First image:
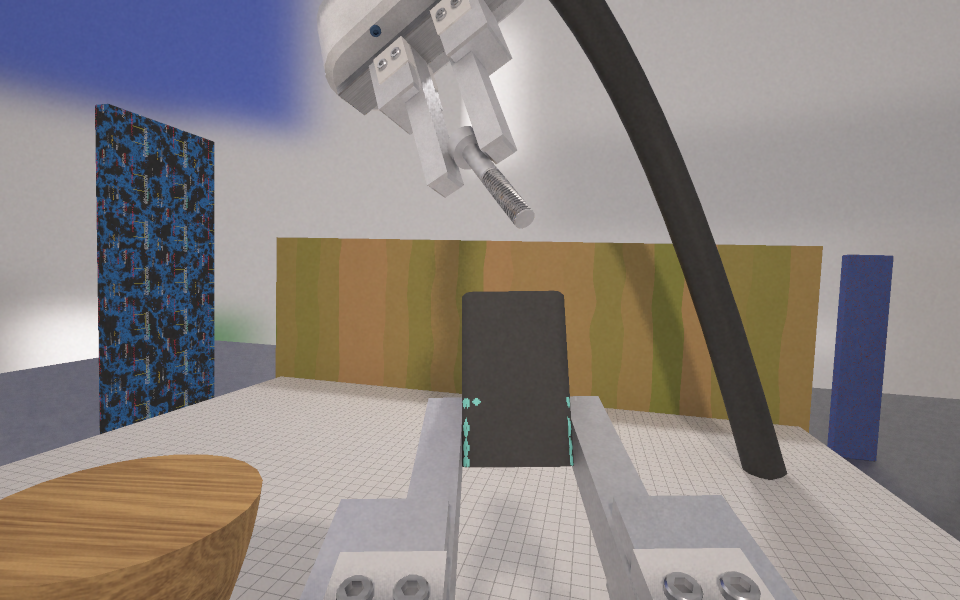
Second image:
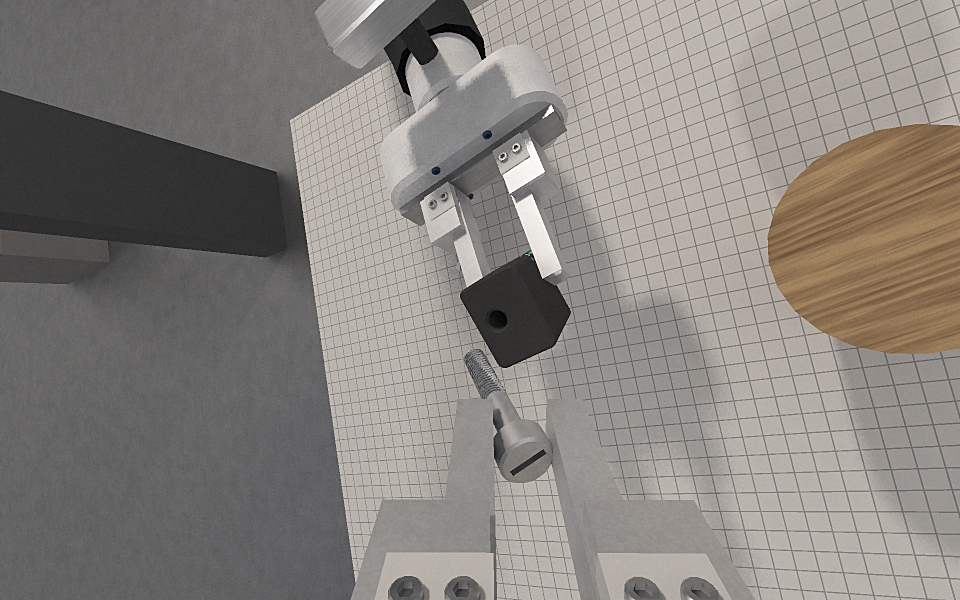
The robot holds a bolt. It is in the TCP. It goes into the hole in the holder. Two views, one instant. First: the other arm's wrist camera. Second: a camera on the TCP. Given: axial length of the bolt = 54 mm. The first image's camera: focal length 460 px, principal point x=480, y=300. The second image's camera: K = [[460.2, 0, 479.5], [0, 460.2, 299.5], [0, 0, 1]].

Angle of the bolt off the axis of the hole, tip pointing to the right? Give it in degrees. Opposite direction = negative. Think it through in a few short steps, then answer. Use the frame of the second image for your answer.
Tip at x=474, y=357
50 mm back along its center line: x=522, y=451
If it were straight, that would be at x=411, y=425
The difference has a component of 100.4 px to the right
At about 3.62 px/mm, that's 100.4 / 3.62 = 27.7 mm
Its back end leans asin(27.7 / 50) = 34° that way, so its tip points to the left
Answer: -34
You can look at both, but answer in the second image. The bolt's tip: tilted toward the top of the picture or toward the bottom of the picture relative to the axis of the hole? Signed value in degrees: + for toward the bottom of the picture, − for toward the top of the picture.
-9
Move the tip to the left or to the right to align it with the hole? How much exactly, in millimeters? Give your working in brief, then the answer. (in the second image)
Tip at x=474, y=357, hole at x=496, y=320
Gap along the axis ≈ 30.9 mm
Pushed straight in, it lands at x=498, y=331
Its miss has a component of 1.2 px to the right
Scale that way ≈ 2.29 px/mm
Offset = 1.2 / 2.29 = 0.5 mm
Answer: left, 0.5 mm
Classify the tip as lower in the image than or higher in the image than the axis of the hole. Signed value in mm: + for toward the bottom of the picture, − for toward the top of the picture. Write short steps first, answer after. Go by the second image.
Tip at x=474, y=357, hole at x=496, y=320
Gap along the axis ≈ 30.9 mm
Pushed straight in, it lands at x=498, y=331
Its miss has a component of 10.5 px toward the bottom of the picture
Scale that way ≈ 2.26 px/mm
Offset = 10.5 / 2.26 = 4.6 mm
Answer: 4.6
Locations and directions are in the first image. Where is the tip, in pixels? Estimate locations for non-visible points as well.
x=524, y=219
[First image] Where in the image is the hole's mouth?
x=523, y=305
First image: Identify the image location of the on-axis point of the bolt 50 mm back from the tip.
x=467, y=148
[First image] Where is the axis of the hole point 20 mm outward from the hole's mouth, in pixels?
x=521, y=245
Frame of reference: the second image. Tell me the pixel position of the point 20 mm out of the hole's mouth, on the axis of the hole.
x=482, y=335
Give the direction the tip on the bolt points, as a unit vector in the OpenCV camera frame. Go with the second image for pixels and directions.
[-0.27, -0.39, 0.88]
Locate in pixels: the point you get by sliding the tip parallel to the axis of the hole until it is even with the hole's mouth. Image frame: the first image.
x=528, y=308
